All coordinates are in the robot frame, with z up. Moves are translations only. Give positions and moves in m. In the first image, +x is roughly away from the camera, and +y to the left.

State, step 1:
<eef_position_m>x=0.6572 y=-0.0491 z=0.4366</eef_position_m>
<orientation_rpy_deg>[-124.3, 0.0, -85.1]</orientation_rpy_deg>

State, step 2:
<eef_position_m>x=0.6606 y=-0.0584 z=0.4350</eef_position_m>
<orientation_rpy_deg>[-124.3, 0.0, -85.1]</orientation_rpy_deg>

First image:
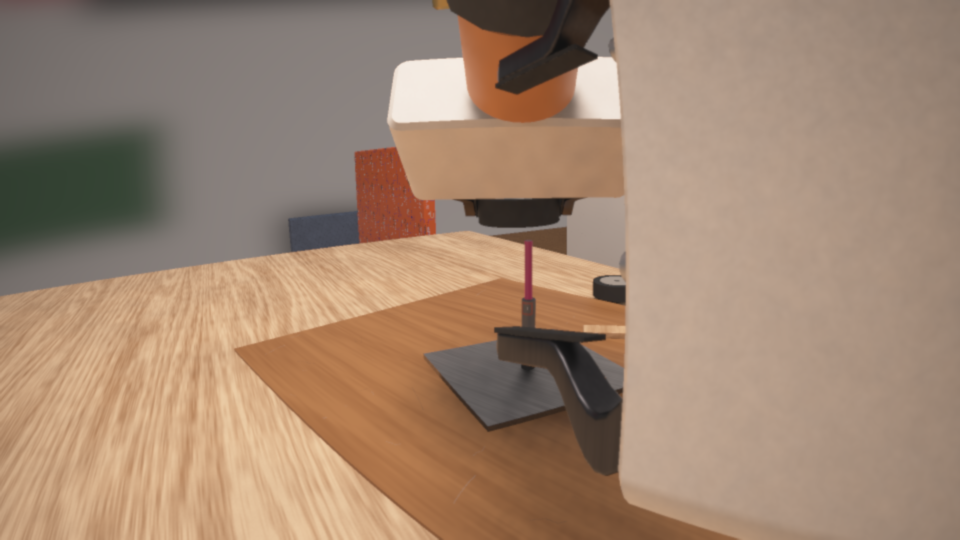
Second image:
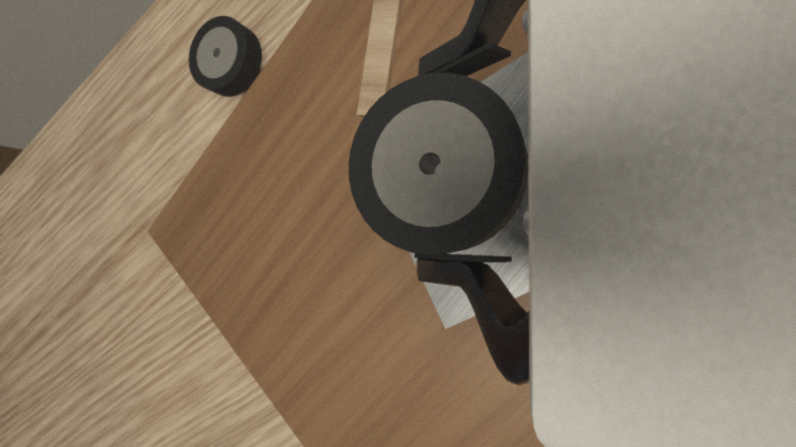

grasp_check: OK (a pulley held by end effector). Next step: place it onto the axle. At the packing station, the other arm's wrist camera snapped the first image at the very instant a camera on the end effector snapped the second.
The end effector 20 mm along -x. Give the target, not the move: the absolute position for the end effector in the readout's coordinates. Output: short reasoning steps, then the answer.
Now at x=0.6606 y=-0.0584 z=0.4350
Move by x=-0.0200 y=0.0000 z=0.0000
x: 0.6606 - 0.0200 = 0.6406
y: -0.0584 + 0.0000 = -0.0584
z: 0.4350 + 0.0000 = 0.4350
Final answer: x=0.6406 y=-0.0584 z=0.4350
